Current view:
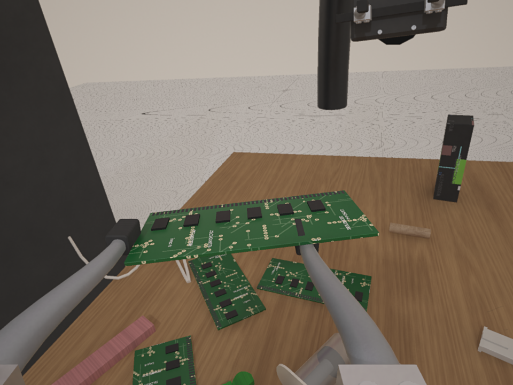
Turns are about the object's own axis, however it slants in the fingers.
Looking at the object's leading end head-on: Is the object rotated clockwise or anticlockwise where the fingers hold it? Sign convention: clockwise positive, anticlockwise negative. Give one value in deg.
+6

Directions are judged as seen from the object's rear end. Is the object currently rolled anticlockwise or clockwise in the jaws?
anticlockwise

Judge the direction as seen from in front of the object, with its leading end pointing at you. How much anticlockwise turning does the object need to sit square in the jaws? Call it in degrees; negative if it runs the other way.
+6

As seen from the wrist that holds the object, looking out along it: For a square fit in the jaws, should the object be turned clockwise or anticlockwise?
clockwise
